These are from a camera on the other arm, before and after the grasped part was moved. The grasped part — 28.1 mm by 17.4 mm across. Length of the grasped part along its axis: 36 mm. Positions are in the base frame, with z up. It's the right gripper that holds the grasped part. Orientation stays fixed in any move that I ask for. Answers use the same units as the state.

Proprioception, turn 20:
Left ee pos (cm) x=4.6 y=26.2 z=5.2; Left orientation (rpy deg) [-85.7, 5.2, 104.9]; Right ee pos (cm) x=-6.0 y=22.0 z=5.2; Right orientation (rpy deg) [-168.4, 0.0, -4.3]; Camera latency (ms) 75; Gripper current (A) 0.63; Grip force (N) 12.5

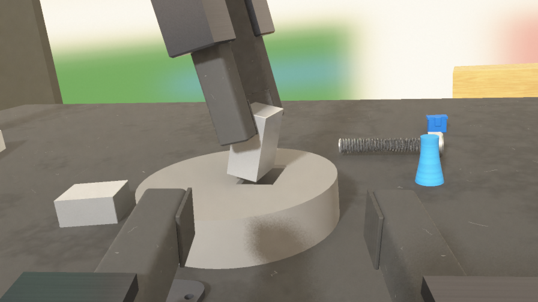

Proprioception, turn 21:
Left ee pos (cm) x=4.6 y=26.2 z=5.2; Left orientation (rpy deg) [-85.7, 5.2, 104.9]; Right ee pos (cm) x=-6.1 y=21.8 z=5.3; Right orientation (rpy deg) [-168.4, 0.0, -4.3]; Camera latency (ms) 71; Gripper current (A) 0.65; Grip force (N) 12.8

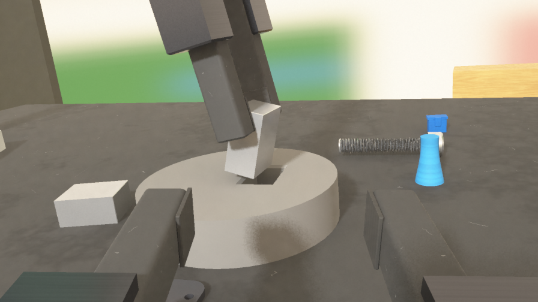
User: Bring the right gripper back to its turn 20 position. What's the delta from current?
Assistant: x=0.1 y=0.2 z=-0.1

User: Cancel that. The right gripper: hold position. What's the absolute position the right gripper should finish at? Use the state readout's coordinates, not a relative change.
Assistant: x=-6.1 y=21.8 z=5.3
